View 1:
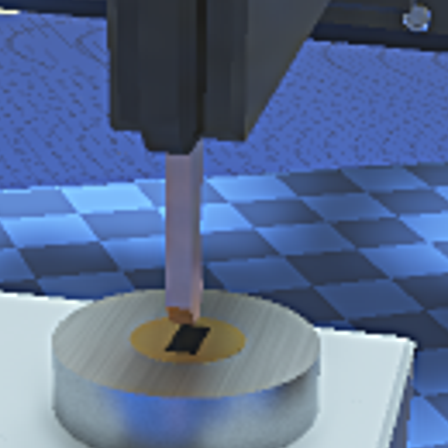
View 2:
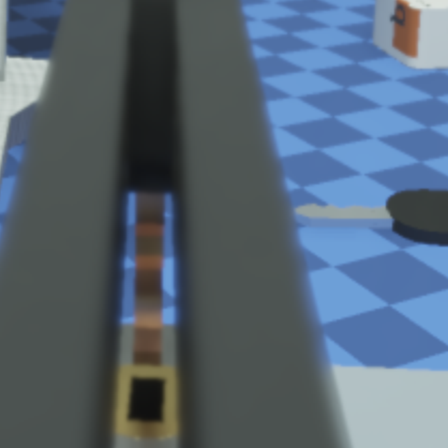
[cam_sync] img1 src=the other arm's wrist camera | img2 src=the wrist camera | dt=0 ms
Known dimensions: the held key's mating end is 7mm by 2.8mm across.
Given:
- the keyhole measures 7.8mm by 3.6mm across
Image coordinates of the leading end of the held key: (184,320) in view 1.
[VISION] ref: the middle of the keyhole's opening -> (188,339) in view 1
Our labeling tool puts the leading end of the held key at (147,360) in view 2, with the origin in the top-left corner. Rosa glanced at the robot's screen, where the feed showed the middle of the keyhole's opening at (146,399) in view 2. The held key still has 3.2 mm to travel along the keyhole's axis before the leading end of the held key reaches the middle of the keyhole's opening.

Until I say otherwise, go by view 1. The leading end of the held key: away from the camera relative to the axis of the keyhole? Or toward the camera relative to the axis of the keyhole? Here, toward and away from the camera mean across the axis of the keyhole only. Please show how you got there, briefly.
View 1: bottom at (184,320), keyhole at (188,339)
View 2: bottom at (147,360), keyhole at (146,399)
Let g be the gap along the axis, d the offset away from view 1's camera, and s the offset to the right in view 1
s ≈ -0.4 mm
In view 1 it looks 2.1 mm out along the axis: 0.91 g + 0.41 d = 2.1
In view 2 it looks 3.7 mm out along the axis: 0.84 g - 0.53 d - 0.11 s = 3.7
Solving: g = 3.2 mm, d = -1.9 mm
Answer: toward

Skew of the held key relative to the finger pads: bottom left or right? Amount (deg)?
0°
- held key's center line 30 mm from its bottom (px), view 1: (185,48)
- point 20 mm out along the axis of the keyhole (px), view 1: (188,168)
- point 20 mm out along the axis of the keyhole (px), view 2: (149,211)
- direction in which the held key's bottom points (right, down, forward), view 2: [0.00, 0.96, 0.26]
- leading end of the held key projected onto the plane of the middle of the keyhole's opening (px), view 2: (147,388)
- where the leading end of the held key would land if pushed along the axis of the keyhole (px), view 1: (184,346)
